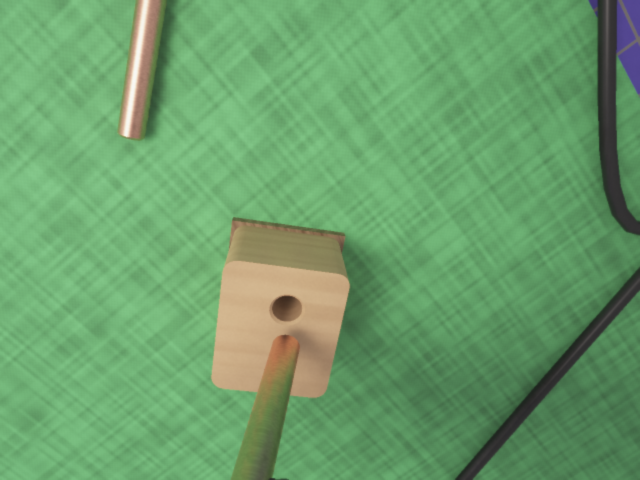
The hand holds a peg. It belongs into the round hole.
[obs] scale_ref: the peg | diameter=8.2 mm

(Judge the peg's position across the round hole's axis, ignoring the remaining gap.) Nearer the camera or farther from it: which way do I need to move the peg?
Nearer the camera.
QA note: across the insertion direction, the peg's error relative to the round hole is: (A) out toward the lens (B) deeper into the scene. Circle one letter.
B
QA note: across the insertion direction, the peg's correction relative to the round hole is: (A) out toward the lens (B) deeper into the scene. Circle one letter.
A
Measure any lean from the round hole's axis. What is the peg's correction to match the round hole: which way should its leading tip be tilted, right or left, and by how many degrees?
Left, 9 degrees
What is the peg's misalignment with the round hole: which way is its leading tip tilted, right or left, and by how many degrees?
Right, 9 degrees
